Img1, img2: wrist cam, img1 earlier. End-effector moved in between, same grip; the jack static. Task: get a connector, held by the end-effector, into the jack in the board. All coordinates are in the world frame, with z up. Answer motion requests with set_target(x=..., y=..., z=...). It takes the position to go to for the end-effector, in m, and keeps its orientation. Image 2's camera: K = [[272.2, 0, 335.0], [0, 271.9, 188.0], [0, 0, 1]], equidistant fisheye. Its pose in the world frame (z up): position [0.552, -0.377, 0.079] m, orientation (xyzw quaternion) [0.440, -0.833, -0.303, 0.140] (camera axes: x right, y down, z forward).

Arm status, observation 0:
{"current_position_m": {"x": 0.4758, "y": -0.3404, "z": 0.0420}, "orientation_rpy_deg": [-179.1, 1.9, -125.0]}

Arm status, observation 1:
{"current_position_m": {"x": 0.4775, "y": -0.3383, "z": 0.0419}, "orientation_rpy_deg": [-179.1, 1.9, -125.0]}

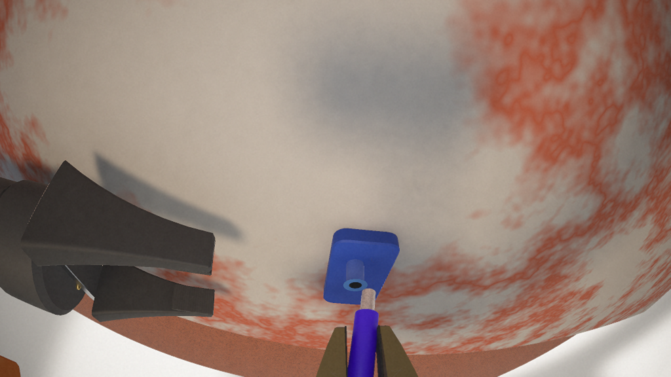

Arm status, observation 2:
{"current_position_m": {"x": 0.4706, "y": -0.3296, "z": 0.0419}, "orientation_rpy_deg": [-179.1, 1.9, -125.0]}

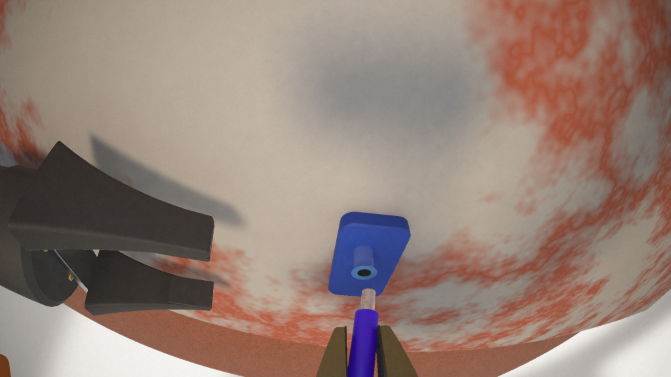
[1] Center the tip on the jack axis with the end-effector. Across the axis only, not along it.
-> set_target(x=0.4689, y=-0.3268, z=0.0419)
